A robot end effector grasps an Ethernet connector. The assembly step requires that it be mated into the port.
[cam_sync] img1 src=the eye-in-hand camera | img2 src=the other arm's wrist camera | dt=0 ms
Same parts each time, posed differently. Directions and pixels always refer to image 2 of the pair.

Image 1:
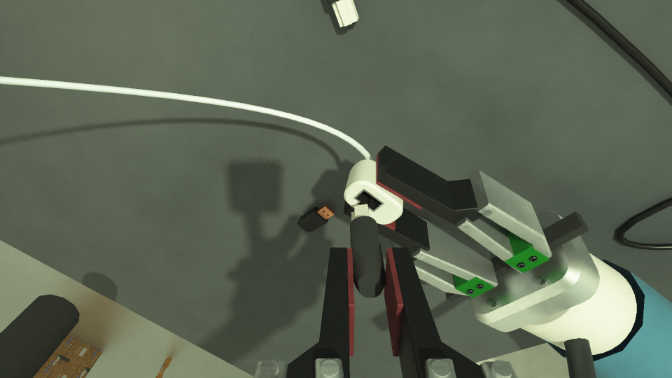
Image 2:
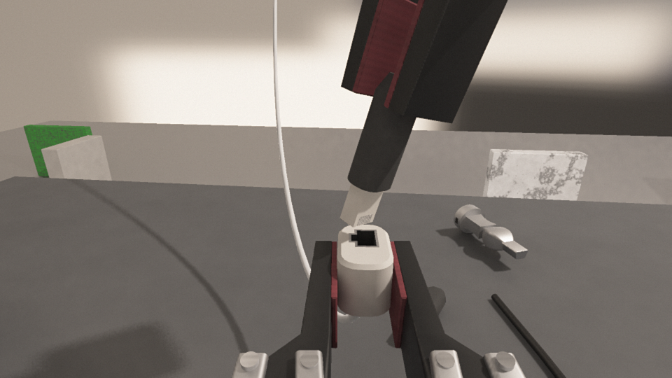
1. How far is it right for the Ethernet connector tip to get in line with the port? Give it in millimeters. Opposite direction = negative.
3.9

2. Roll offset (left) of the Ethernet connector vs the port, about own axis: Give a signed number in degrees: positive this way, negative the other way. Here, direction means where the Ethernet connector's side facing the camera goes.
42

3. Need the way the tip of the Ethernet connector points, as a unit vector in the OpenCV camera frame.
[-0.27, 0.89, 0.36]

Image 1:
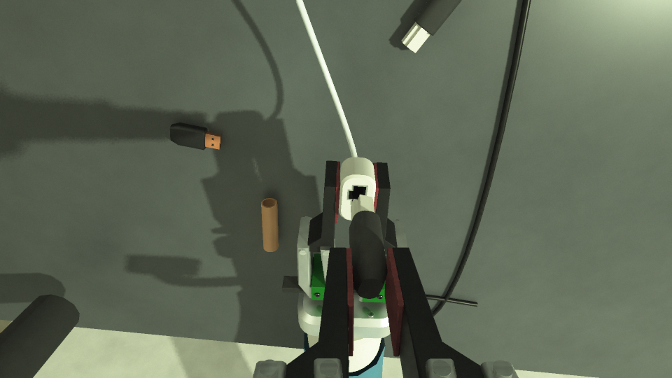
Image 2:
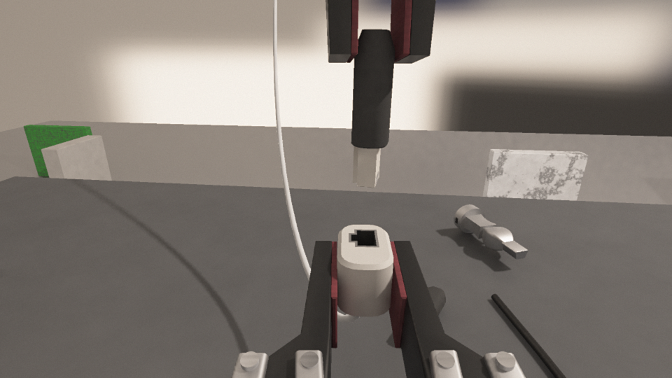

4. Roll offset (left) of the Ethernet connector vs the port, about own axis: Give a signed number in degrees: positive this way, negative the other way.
12

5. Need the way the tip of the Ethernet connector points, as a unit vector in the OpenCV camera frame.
[-0.02, 0.93, 0.36]

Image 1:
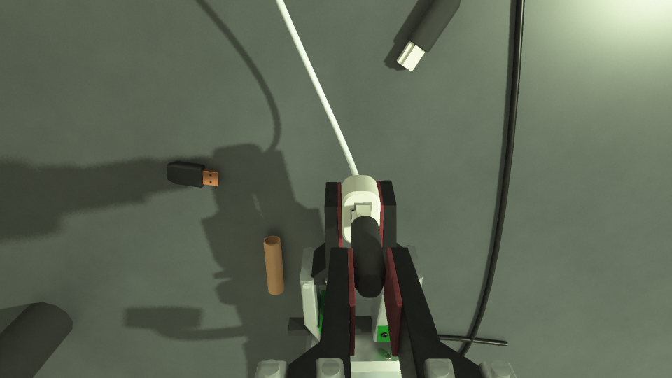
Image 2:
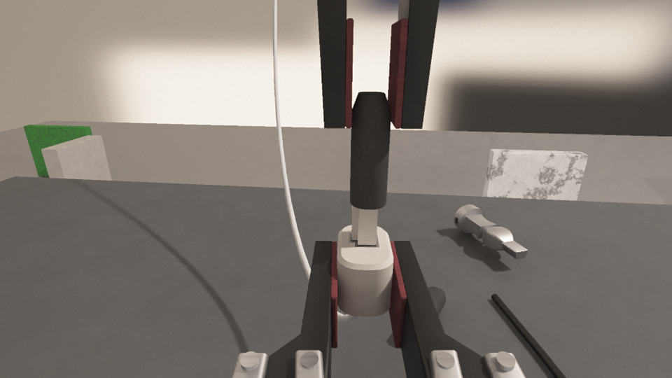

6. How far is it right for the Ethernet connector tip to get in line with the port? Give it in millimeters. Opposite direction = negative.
0.0

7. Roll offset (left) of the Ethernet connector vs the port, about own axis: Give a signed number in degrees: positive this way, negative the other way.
0

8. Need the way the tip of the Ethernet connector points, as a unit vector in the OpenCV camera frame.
[0.00, 0.93, 0.36]

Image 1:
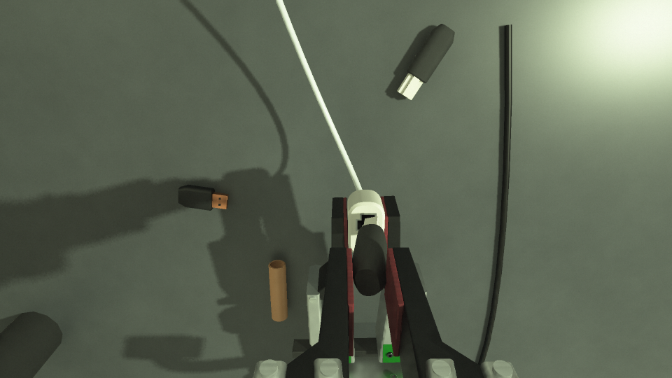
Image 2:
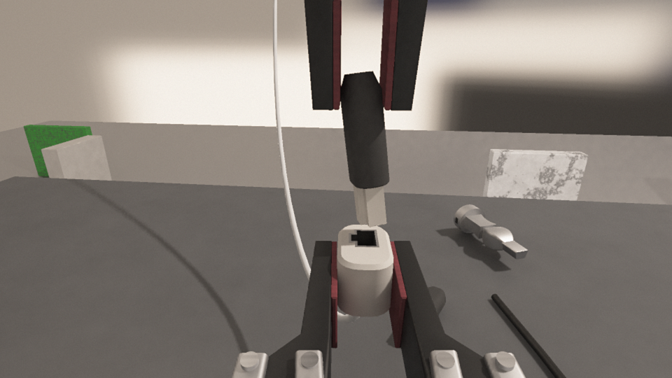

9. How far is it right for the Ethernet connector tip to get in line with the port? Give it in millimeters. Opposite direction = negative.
-2.3

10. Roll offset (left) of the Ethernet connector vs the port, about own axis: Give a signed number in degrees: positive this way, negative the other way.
-14

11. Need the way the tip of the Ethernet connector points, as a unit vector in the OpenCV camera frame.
[0.12, 0.94, 0.31]

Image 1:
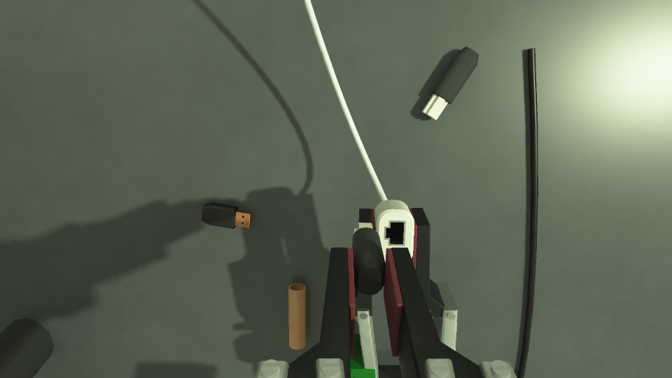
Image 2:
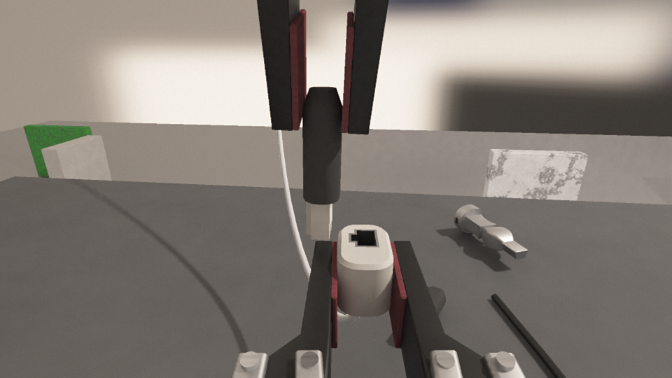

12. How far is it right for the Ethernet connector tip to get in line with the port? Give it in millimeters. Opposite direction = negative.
16.7

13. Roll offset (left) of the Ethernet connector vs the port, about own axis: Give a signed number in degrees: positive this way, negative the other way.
2

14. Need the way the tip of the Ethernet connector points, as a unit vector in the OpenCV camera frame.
[-0.02, 0.93, 0.36]
